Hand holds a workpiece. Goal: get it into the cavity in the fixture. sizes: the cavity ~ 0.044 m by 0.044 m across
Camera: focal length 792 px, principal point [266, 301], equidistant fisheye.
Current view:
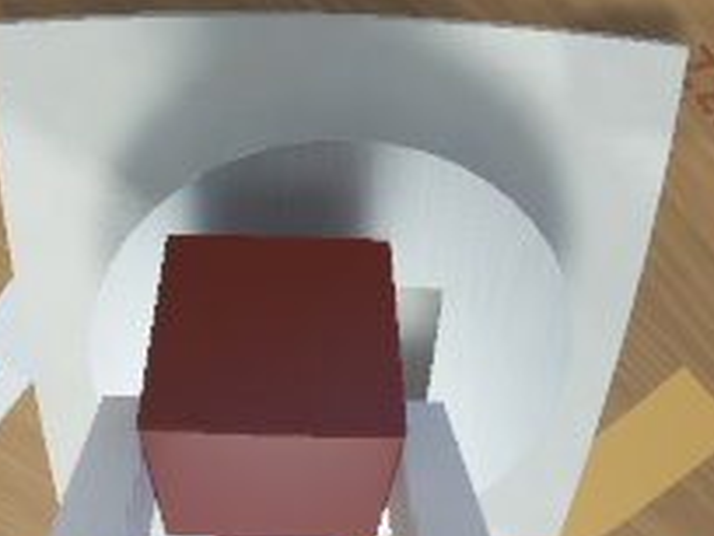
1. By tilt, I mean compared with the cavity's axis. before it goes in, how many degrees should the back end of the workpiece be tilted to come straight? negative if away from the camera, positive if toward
+17.9°
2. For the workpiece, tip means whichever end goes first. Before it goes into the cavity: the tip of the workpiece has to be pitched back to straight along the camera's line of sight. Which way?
Away from the lens
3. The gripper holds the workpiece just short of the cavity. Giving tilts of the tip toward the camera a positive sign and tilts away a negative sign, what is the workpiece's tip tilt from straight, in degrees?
+17.9°
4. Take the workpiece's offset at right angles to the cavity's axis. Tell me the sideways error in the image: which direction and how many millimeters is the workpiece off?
Left, 14.5 mm
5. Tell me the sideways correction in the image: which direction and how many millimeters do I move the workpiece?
Right, 14.5 mm
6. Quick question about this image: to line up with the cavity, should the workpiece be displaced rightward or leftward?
It should be displaced rightward.
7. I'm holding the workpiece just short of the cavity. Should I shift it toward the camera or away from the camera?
I should shift it away from the camera.
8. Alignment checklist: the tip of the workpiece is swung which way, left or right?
right
